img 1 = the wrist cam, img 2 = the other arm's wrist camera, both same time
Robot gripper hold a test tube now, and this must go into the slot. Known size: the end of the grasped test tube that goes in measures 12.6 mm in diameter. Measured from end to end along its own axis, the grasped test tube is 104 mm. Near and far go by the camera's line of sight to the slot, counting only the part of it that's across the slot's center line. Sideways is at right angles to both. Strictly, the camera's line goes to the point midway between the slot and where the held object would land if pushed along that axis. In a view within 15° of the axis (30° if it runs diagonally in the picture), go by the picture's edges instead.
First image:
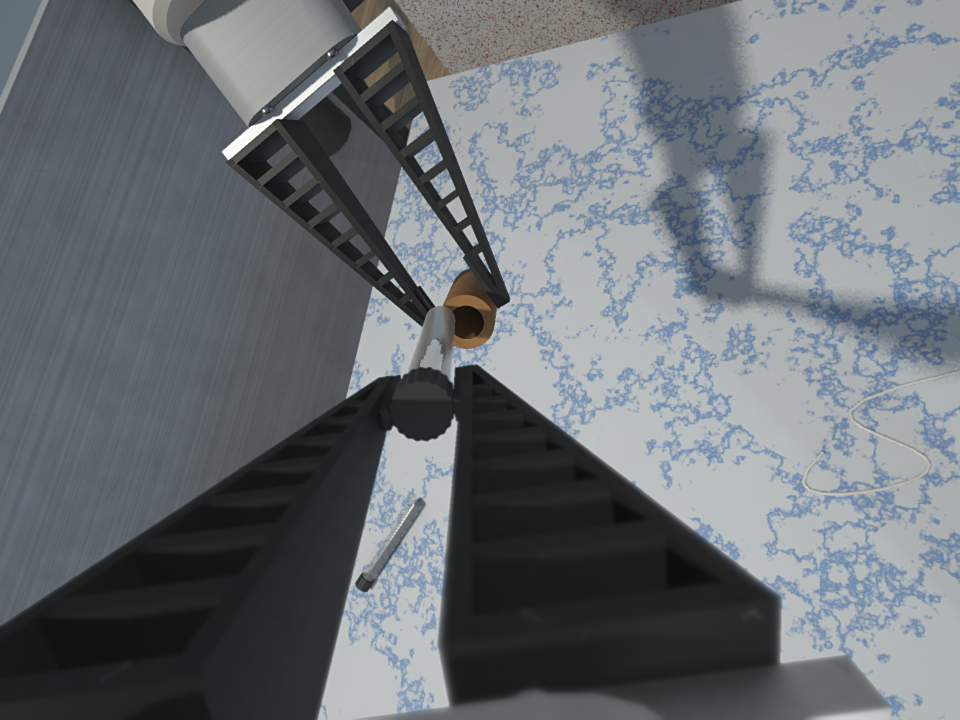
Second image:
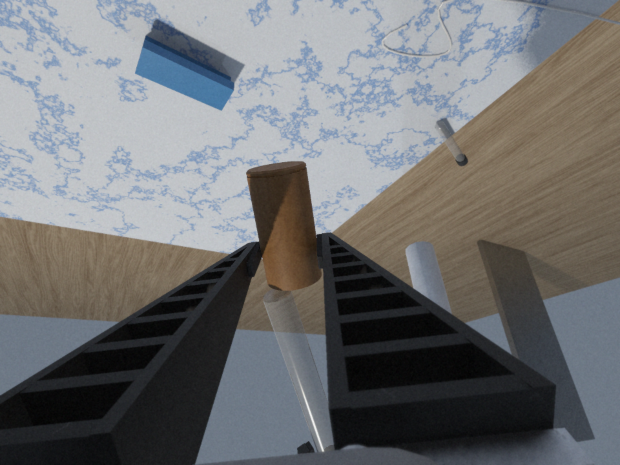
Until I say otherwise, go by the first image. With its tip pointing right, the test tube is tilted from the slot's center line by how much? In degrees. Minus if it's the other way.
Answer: -3
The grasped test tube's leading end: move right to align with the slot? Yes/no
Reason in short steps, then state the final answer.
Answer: Tip at (440, 320), slot at (466, 322)
Gap along the axis ≈ 2.6 mm
Pushed straight in, it lands at (441, 318)
Its miss has a component of 25.0 px left
Scale that way ≈ 2.34 px/mm
Offset = 25.0 / 2.34 = 10.7 mm
Answer: Yes
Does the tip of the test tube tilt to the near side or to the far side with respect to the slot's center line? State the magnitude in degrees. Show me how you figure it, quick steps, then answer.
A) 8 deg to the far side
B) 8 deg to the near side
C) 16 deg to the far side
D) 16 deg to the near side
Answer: Tip at (440, 320)
50 mm back along its center line: (434, 351)
If it were straight, that would be at (420, 367)
The difference has a component of 18.5 px to the near side
At about 2.69 px/mm, that's 18.5 / 2.69 = 6.9 mm
Its tail end leans asin(6.9 / 50) = 8° that way, so its tip points to the far side
Answer: A
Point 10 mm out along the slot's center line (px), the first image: (463, 330)
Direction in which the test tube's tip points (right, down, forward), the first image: [-0.03, -0.27, 0.96]
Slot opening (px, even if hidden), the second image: (294, 277)
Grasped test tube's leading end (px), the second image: (276, 292)
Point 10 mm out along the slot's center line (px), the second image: (297, 297)
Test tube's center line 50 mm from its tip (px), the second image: (309, 388)
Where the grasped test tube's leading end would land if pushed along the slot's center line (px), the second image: (275, 287)
